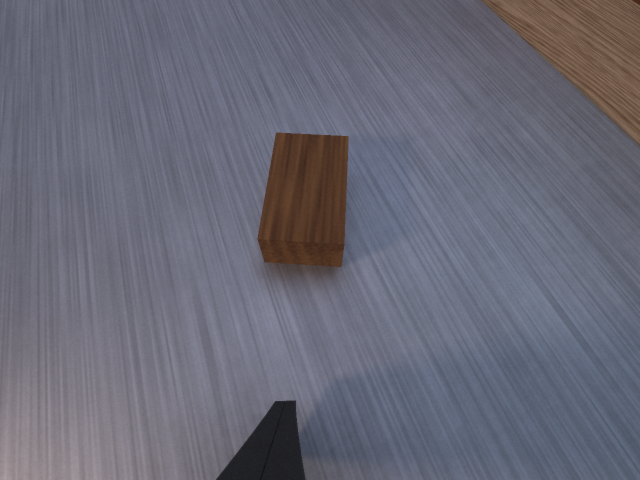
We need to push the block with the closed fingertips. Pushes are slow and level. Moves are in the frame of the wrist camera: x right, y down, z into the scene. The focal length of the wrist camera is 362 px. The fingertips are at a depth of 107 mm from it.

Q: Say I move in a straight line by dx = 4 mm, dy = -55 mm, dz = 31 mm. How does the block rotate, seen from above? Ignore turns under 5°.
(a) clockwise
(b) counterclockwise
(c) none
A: c
